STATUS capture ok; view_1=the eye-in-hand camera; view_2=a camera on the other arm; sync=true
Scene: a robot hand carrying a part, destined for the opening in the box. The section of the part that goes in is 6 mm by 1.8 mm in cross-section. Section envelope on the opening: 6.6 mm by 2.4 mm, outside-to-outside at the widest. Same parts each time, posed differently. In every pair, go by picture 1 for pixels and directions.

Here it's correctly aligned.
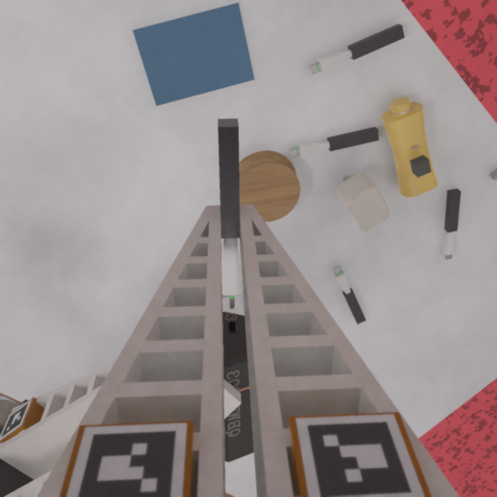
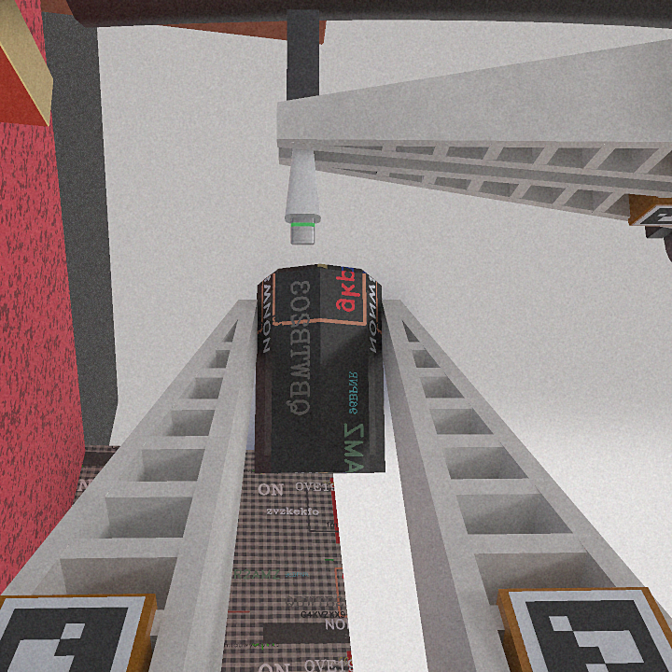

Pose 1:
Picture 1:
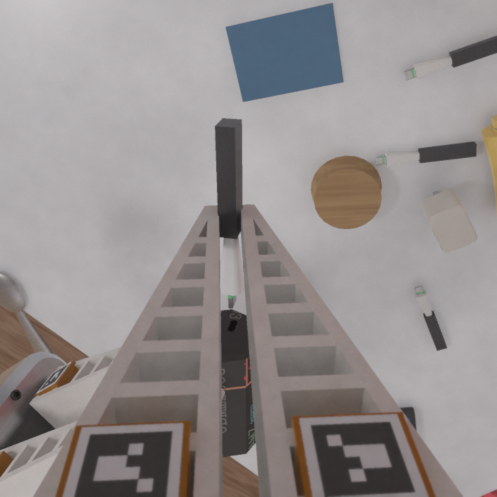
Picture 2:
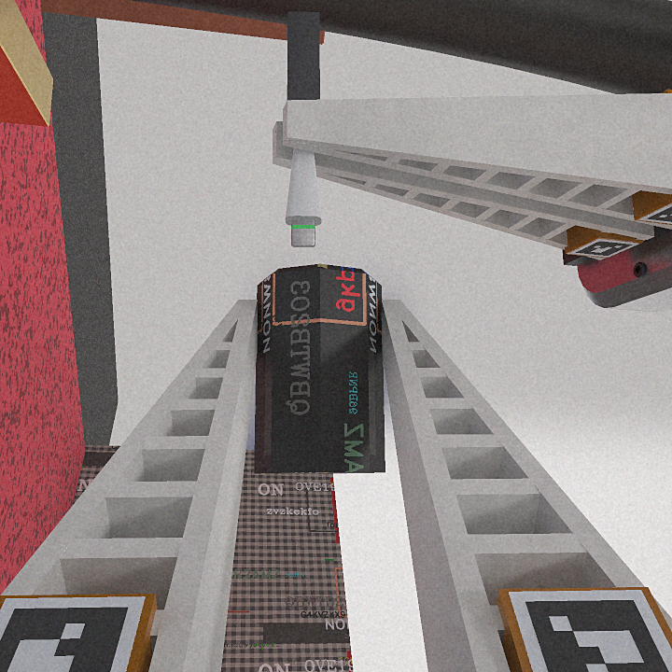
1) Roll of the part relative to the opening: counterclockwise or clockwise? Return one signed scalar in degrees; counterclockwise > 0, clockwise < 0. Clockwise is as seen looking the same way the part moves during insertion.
0

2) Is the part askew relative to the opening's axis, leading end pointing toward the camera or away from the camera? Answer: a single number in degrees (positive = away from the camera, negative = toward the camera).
0

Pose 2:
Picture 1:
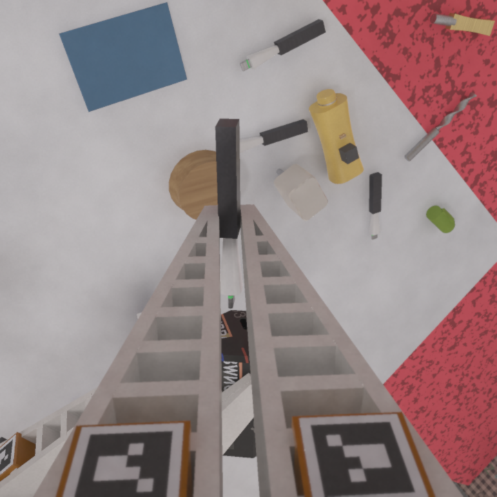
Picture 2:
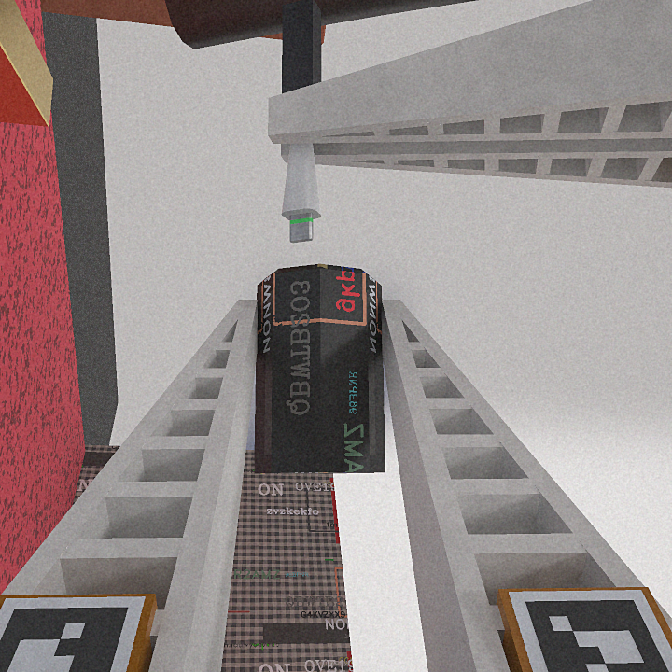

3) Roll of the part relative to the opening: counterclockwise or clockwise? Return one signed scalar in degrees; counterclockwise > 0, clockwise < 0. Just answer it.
-23

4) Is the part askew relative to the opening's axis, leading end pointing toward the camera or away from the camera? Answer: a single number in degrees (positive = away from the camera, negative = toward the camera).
0

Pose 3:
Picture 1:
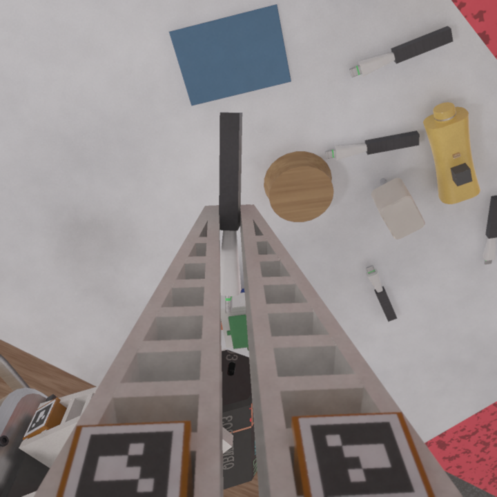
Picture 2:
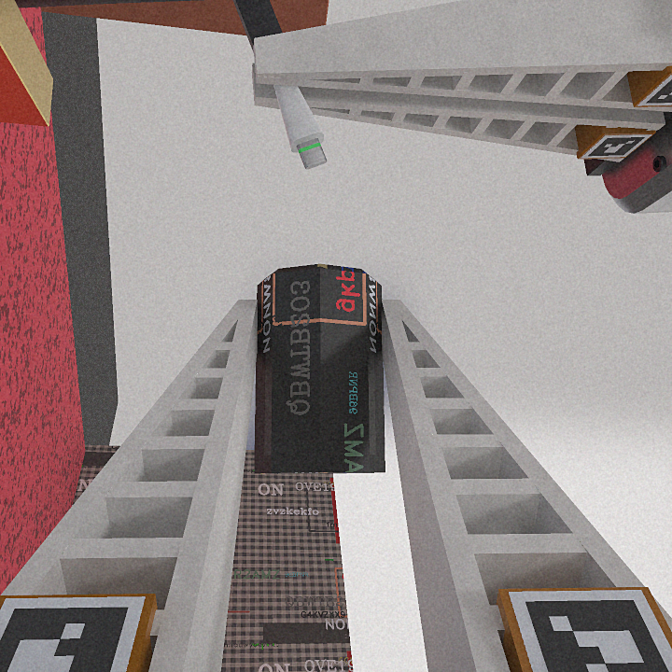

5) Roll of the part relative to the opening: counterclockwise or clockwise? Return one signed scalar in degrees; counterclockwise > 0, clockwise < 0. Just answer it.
-1

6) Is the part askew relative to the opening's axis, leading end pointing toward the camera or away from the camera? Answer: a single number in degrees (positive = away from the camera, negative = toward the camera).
-20

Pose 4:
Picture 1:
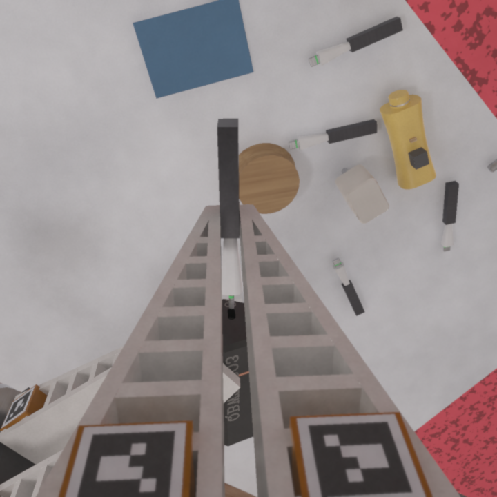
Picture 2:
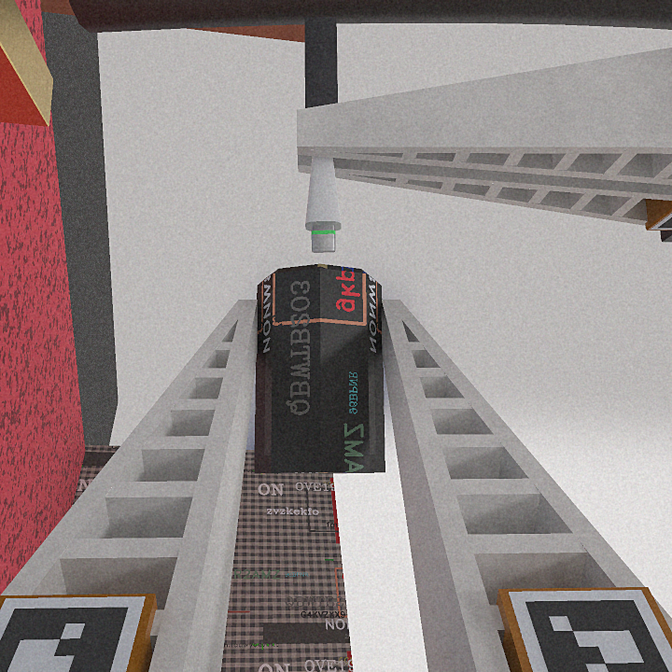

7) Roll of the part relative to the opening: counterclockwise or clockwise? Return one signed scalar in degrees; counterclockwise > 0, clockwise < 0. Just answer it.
-3

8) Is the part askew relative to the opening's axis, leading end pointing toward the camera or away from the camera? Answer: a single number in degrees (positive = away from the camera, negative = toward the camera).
0

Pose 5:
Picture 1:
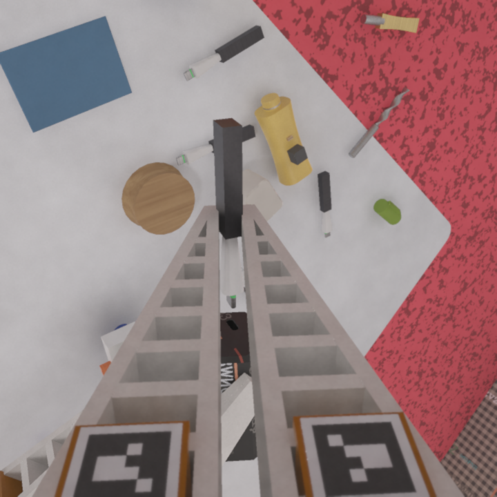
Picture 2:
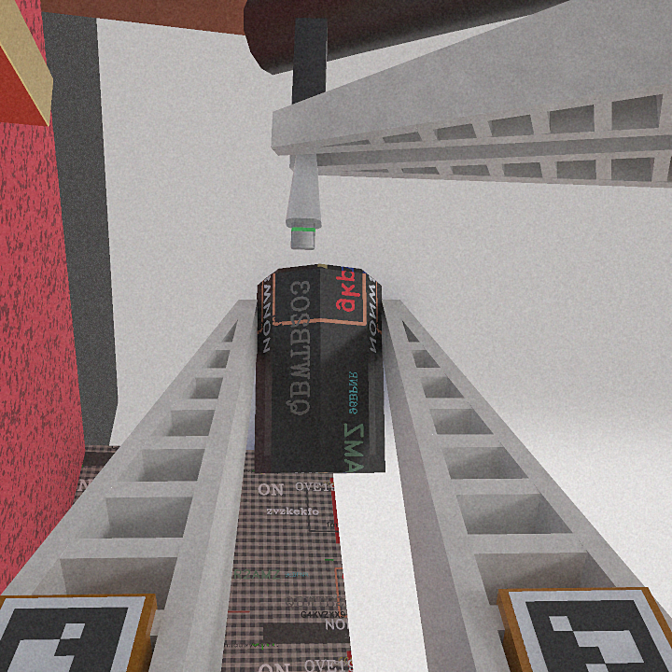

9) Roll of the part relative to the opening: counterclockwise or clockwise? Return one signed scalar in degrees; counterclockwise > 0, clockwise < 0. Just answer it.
-3

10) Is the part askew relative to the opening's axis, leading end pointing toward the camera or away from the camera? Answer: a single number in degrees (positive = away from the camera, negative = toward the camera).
1
